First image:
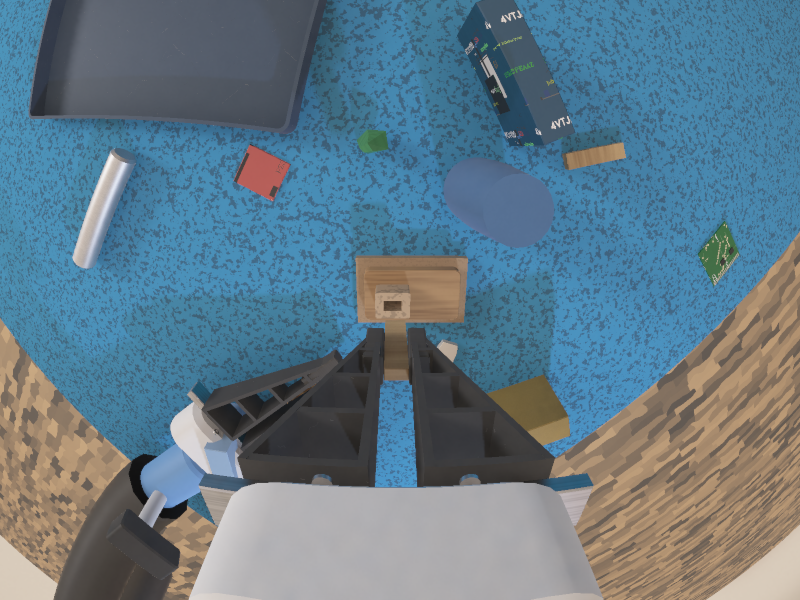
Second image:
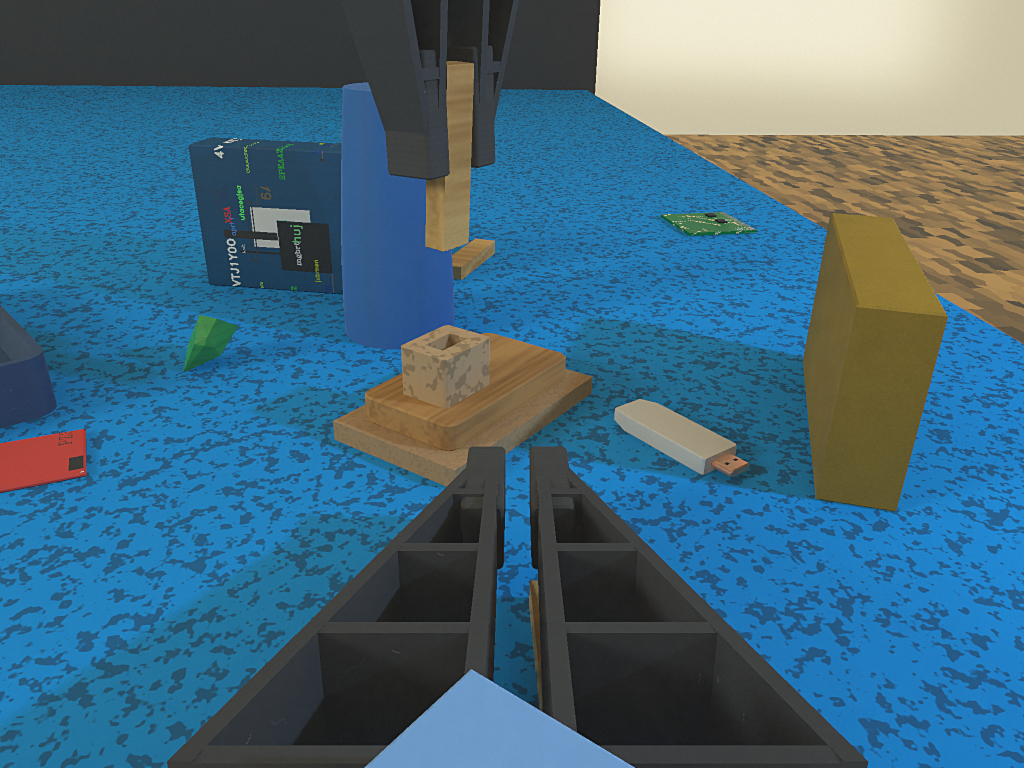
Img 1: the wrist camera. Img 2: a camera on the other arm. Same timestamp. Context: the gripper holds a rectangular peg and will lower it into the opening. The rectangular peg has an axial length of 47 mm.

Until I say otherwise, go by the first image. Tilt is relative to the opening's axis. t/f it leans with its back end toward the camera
false
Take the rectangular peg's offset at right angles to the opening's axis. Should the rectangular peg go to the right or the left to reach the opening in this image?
The left
